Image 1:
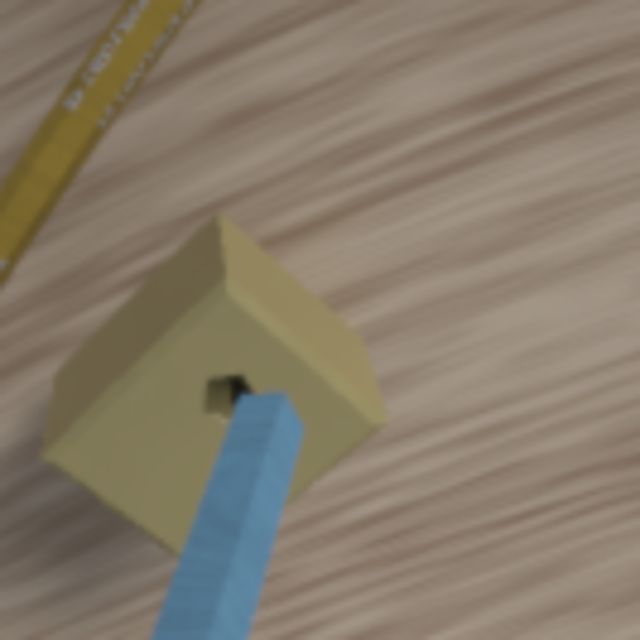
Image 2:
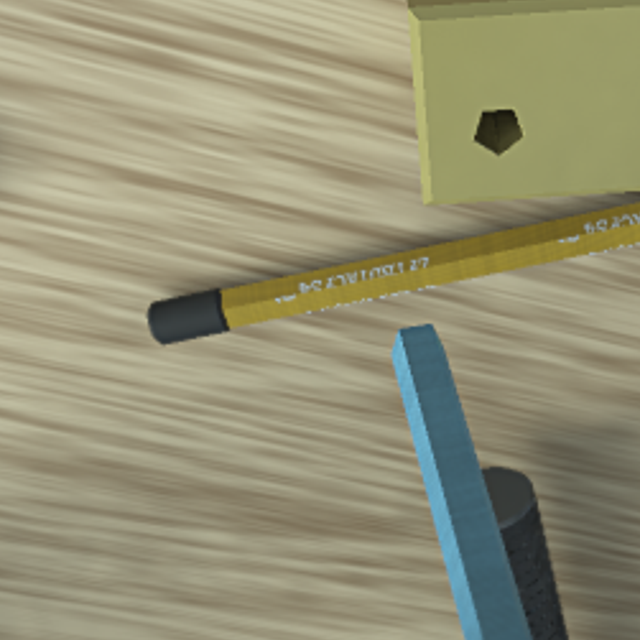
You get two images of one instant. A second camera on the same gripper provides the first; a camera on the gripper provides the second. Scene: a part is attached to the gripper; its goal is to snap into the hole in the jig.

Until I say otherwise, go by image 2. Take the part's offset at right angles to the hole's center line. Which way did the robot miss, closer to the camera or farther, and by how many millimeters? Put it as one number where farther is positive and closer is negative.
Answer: +10.1 mm
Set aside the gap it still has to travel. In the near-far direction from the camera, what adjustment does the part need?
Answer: Move it nearer the camera.
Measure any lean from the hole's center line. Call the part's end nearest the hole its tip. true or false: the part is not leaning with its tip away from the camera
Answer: true
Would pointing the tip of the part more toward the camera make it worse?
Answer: Yes
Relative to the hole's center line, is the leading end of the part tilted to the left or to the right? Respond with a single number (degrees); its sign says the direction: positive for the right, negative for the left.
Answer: -9
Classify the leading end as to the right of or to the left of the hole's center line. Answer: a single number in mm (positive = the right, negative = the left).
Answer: -14.5
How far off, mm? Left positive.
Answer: 14.5 mm
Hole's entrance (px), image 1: (229, 398)
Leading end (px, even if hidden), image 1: (268, 418)
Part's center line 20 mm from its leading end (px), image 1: (234, 522)
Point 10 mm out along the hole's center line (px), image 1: (232, 432)
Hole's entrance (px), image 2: (499, 130)
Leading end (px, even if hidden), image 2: (416, 341)
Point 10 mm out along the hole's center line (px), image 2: (503, 159)
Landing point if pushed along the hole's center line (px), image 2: (411, 201)
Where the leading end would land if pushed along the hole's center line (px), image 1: (246, 278)
